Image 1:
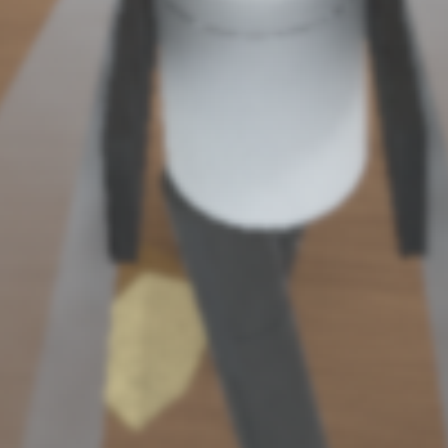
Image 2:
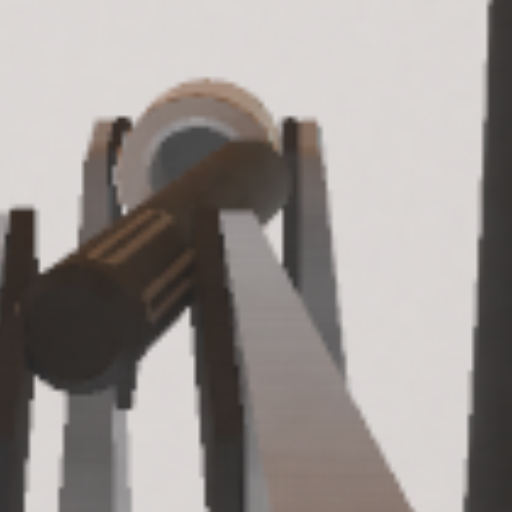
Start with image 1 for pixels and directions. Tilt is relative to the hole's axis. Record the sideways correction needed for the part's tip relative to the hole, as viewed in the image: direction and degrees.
Right, 9°
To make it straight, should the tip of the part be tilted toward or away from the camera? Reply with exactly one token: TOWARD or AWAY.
TOWARD
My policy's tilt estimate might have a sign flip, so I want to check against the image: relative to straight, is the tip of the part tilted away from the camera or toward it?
The tip is tilted away from the camera.
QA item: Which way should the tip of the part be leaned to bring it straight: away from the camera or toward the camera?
The tip should be leaned 2° toward the camera.
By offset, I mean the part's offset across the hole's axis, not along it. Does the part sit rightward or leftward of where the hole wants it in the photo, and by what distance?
Leftward, 6.4 mm
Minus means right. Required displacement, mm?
-6.4 mm
